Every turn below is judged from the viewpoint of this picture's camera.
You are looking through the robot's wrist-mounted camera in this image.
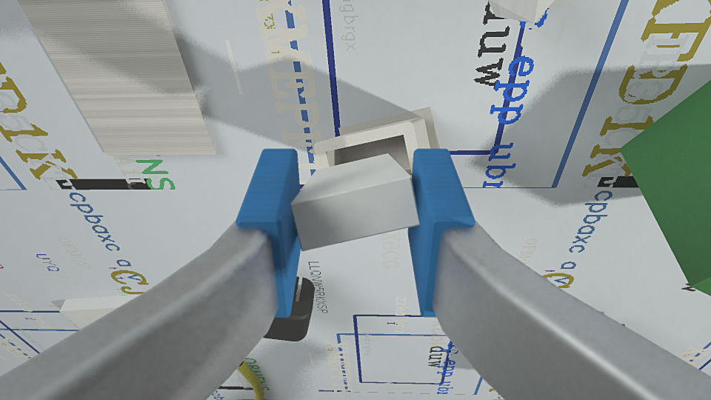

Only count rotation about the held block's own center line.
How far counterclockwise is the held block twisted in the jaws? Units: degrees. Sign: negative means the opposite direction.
13
